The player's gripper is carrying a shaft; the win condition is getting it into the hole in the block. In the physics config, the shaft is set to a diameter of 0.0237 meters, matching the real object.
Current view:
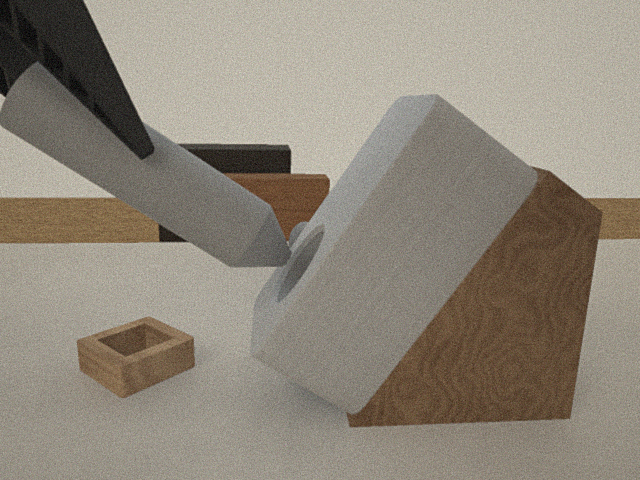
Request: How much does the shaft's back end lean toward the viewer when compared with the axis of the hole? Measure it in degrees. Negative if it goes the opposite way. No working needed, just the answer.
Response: 0

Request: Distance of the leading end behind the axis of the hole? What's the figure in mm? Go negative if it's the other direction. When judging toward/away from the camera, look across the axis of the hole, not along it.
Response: -1
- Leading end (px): [287, 259]
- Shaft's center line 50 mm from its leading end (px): [152, 173]
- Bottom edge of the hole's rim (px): [273, 300]
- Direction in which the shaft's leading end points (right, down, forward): [0.82, 0.54, 0.22]
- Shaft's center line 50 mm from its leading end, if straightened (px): [152, 173]
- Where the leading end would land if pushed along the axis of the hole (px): [296, 265]
